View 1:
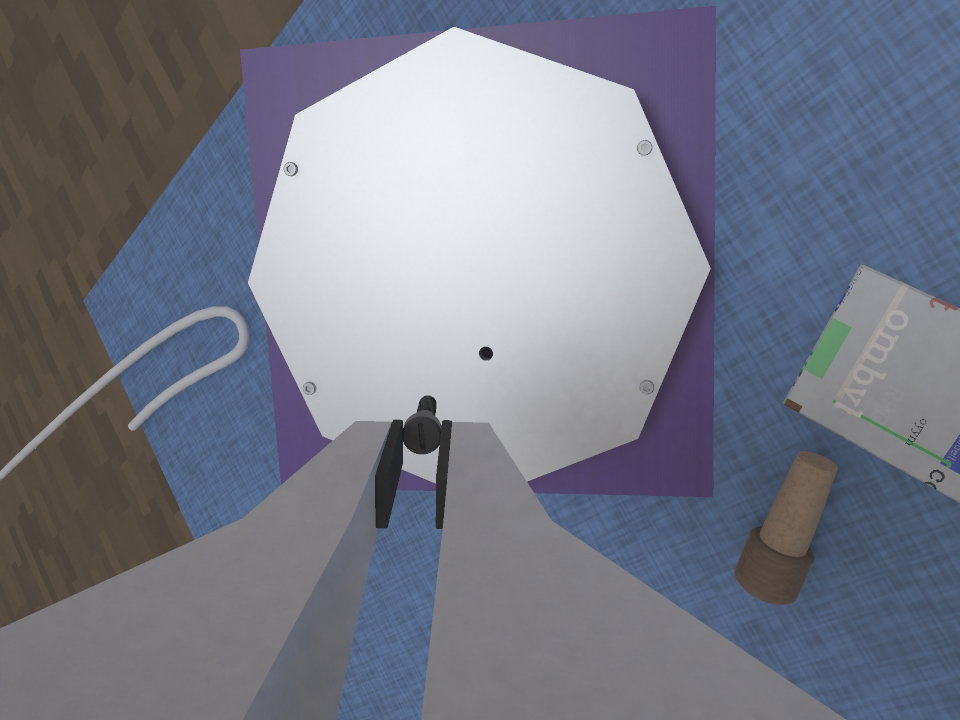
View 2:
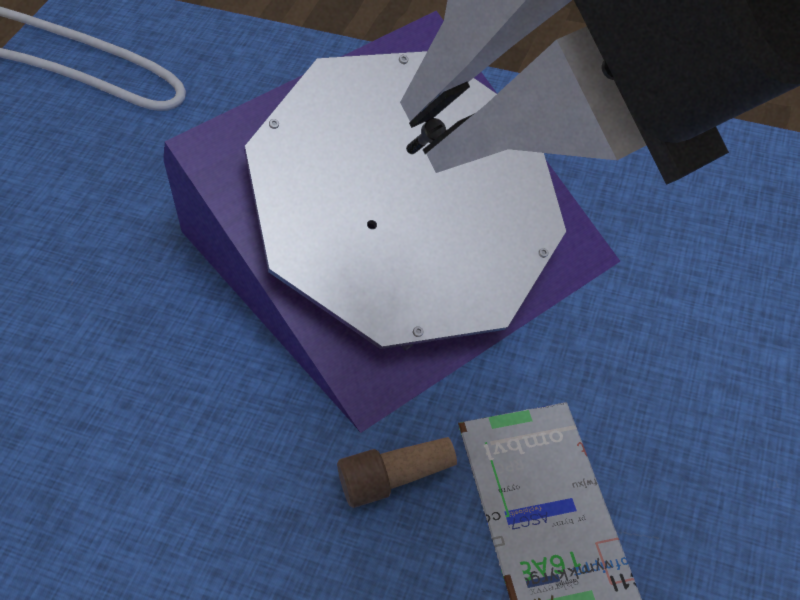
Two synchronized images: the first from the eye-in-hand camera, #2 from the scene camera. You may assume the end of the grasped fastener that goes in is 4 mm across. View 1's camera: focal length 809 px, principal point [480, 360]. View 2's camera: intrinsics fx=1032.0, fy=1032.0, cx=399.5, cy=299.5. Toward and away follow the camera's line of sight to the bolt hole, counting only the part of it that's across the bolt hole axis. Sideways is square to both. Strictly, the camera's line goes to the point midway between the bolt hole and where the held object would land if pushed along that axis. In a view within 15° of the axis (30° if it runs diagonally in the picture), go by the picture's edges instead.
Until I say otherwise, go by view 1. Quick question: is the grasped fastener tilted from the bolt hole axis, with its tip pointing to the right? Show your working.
Tip at [427, 403]
20 mm back along its center line: [422, 431]
If it were straight, that would be at [401, 428]
The difference has a component of 20.3 px to the right
At about 5.0 px/mm, that's 20.3 / 5.0 = 4.1 mm
Its tail end leans asin(4.1 / 20) = 12° that way, so its tip points to the left
Final answer: No
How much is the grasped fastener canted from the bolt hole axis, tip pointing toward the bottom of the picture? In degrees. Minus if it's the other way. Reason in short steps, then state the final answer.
Tip at [427, 403]
20 mm back along its center line: [422, 431]
If it were straight, that would be at [401, 428]
The difference has a component of 2.5 px toward the bottom of the picture
At about 5.0 px/mm, that's 2.5 / 5.0 = 0.5 mm
Its tail end leans asin(0.5 / 20) = 1° that way, so its tip points toward the top of the picture
Final answer: -1
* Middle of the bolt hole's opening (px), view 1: [485, 353]
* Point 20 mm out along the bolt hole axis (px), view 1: [472, 366]
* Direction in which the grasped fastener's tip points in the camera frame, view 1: [-0.01, -0.21, 0.98]
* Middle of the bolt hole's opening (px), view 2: [371, 224]
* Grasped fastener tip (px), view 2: [411, 149]
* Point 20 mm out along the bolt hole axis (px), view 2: [383, 203]
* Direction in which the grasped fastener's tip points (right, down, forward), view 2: [-0.33, 0.14, 0.93]
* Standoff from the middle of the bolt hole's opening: 63.0 mm
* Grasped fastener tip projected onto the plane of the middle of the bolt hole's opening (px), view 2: [370, 222]
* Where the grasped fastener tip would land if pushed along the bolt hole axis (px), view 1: [482, 352]
